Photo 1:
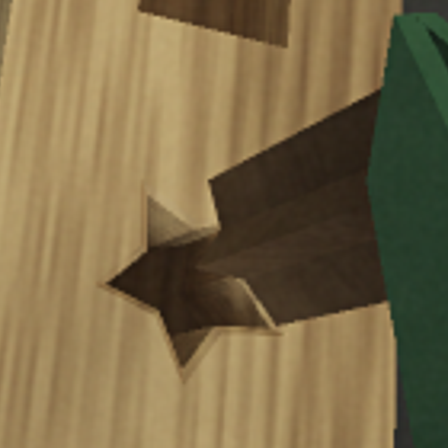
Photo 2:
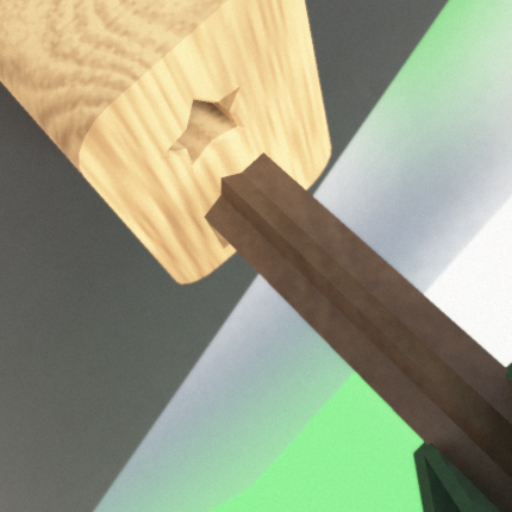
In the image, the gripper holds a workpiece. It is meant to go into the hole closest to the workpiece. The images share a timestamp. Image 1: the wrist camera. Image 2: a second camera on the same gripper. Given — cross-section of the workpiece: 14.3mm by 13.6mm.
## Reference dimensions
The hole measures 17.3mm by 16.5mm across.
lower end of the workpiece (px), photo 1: (261, 243)
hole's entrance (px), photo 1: (192, 277)
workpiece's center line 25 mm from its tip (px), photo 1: (367, 204)
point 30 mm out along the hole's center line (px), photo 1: (302, 239)
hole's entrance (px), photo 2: (208, 129)
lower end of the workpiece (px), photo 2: (238, 188)
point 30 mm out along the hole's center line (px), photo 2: (337, 248)
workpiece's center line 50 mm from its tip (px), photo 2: (493, 430)
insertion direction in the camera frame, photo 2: [-0.55, -0.65, 0.52]
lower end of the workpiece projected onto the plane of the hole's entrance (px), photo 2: (198, 149)
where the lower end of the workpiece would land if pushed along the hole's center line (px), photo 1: (225, 256)

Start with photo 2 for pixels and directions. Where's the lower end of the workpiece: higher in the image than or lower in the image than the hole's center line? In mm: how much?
lower, 3.8 mm

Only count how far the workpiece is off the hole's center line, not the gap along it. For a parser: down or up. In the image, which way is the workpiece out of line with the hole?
down

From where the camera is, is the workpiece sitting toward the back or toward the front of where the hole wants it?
back

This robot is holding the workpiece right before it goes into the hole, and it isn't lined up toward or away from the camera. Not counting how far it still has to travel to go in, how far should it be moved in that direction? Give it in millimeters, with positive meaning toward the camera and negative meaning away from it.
+2.3 mm

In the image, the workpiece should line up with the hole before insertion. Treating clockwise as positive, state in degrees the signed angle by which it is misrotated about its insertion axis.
-14°

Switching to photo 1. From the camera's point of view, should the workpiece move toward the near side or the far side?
Toward the near side.

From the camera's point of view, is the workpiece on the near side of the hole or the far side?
The far side.

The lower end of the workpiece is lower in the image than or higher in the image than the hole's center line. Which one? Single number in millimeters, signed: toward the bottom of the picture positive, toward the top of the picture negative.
-0.8

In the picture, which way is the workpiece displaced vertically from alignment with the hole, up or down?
Up

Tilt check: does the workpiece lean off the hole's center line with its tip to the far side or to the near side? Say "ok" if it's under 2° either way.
ok
